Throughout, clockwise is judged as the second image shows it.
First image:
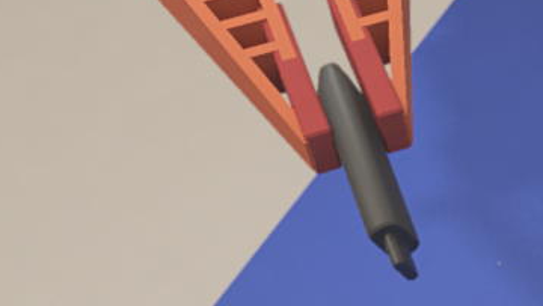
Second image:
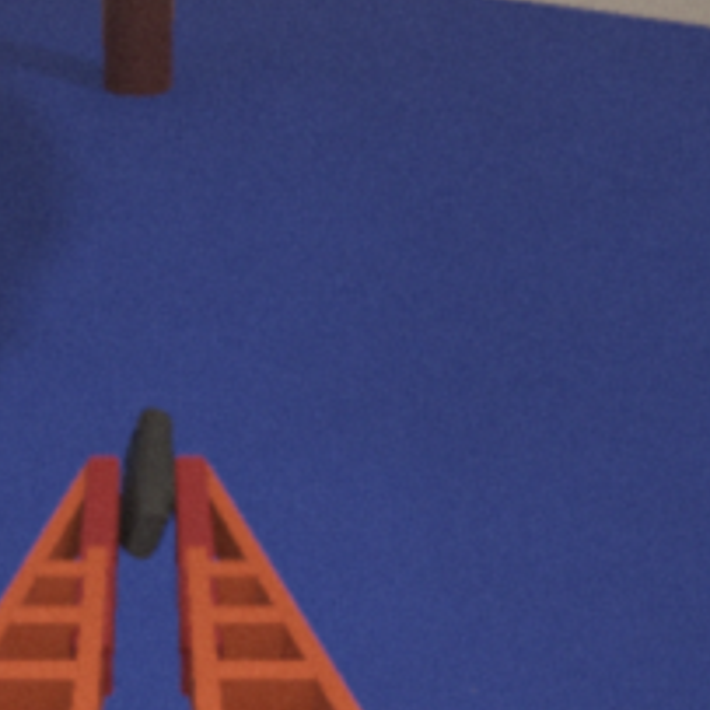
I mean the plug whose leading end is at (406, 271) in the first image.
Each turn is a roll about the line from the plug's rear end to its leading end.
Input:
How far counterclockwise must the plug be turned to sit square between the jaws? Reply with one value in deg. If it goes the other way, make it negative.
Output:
19.0
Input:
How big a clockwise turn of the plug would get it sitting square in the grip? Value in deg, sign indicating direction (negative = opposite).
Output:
-19.0
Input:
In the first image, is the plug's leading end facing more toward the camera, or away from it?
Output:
Toward
